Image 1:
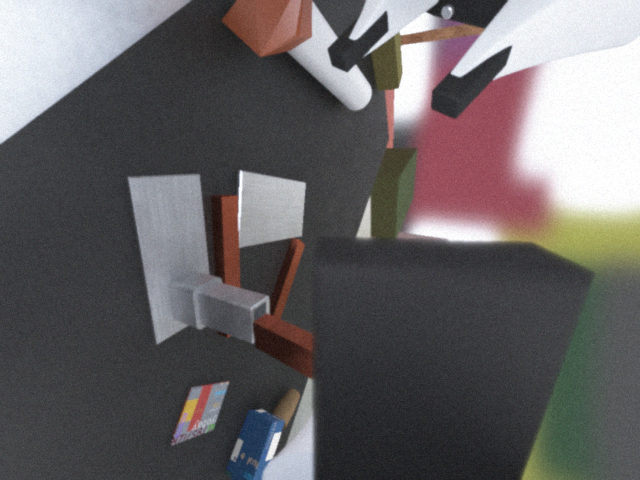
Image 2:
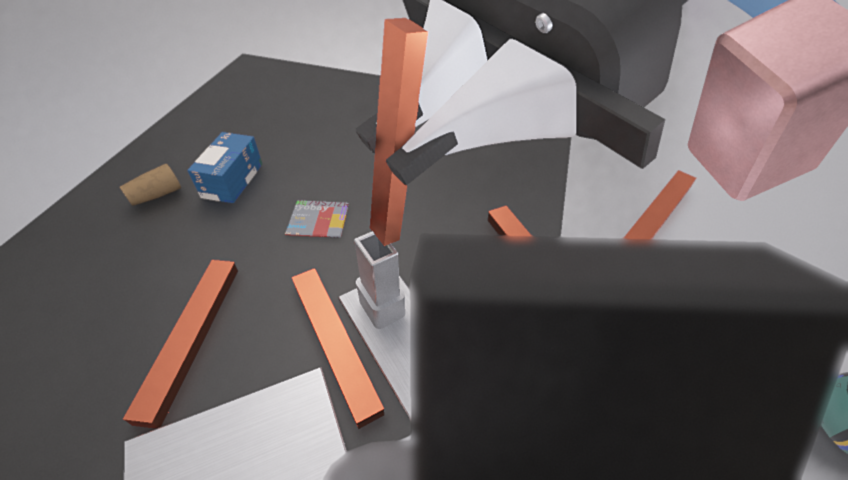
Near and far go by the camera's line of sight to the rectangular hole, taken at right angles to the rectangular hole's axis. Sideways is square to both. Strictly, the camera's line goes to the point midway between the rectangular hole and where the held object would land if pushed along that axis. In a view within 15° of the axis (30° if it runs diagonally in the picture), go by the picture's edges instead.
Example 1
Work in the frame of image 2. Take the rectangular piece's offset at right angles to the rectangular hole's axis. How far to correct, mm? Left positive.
4 mm
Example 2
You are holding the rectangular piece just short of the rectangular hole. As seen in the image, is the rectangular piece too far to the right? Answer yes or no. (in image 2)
Yes
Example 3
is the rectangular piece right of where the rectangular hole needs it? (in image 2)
yes
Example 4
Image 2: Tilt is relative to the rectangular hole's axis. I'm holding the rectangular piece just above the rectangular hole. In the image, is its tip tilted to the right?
No
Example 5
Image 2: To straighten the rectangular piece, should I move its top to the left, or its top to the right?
Top to the left
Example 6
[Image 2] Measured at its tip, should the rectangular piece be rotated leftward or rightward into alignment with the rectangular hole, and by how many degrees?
Rightward, 8°
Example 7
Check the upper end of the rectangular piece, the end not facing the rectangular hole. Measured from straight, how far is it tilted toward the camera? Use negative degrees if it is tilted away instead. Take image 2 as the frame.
-4°
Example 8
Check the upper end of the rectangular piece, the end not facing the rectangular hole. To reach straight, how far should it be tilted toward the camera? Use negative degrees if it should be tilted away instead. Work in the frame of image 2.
4°
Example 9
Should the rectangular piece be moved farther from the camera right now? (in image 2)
No
